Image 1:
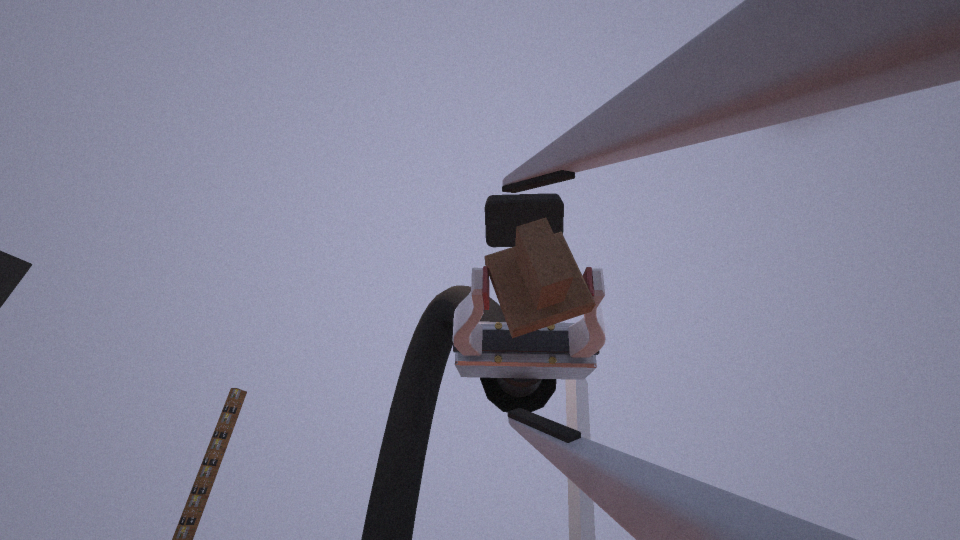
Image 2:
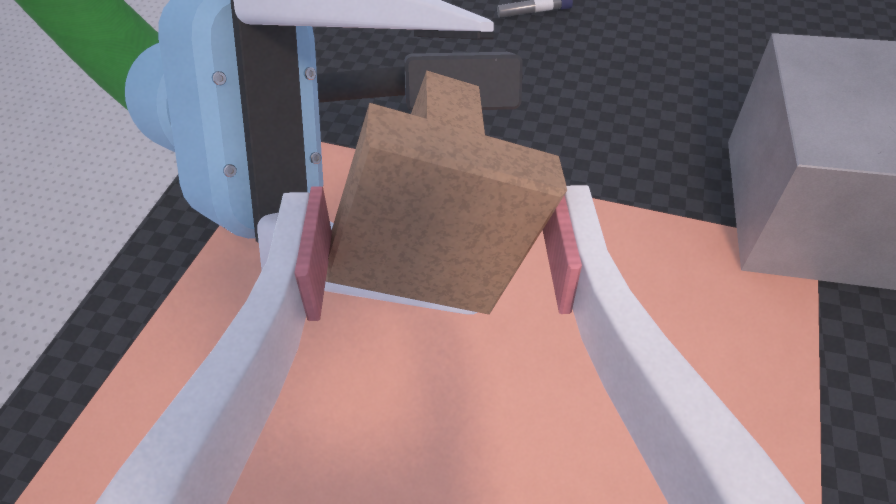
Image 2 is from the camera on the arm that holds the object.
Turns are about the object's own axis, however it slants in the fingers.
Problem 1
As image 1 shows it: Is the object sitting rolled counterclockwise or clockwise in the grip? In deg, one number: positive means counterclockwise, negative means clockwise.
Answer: 19.8

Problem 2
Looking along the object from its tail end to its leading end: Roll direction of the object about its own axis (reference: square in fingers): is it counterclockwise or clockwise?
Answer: Clockwise

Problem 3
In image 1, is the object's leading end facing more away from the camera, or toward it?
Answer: Toward

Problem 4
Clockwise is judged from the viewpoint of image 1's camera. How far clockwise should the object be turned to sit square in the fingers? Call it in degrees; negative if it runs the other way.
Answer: 19.8
